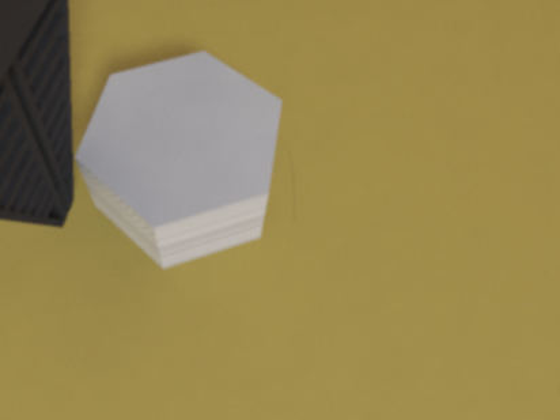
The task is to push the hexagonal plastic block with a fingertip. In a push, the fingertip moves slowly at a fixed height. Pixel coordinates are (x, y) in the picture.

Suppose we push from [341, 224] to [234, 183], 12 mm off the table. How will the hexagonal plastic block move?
It slides along with almost no turn.
